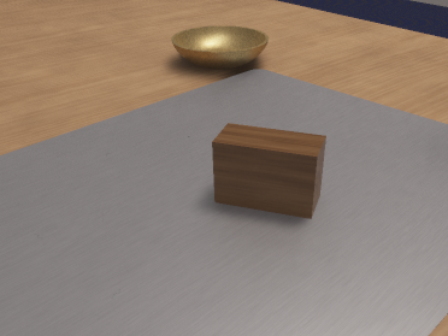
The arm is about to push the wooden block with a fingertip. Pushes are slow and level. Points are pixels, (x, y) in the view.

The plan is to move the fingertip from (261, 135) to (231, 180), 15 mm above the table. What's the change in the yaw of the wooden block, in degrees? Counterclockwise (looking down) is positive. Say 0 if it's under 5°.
51
